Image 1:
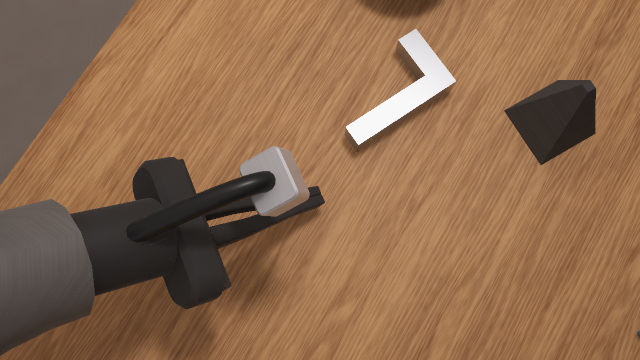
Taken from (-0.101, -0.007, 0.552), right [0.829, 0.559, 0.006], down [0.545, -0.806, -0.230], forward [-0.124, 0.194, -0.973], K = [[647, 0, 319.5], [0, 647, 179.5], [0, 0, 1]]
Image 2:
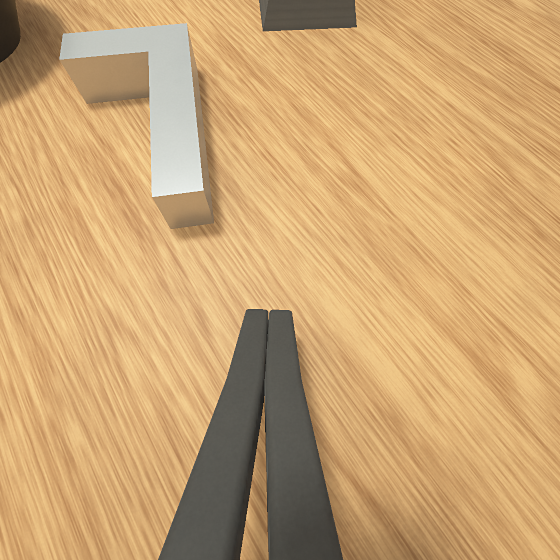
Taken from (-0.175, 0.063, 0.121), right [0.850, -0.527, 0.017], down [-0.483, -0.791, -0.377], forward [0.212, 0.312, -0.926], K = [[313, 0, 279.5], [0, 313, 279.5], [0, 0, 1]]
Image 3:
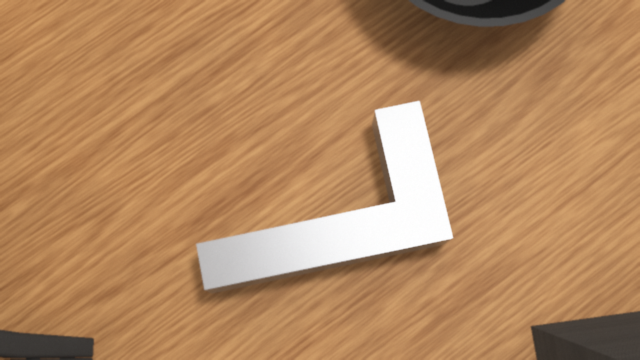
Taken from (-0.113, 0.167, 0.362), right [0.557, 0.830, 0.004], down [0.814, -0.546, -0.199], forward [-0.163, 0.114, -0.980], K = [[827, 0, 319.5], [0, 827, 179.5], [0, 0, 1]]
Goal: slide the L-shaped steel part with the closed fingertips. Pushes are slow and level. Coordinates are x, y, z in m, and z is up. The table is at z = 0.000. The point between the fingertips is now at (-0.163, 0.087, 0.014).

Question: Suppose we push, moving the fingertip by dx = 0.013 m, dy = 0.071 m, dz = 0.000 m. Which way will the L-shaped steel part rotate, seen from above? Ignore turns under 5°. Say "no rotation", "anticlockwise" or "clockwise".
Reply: no rotation

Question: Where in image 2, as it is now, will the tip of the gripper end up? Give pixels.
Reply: (208, 169)

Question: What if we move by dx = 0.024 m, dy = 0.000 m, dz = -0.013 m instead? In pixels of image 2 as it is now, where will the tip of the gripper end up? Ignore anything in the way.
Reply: (320, 301)

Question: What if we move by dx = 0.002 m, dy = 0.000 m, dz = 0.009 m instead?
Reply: (273, 313)
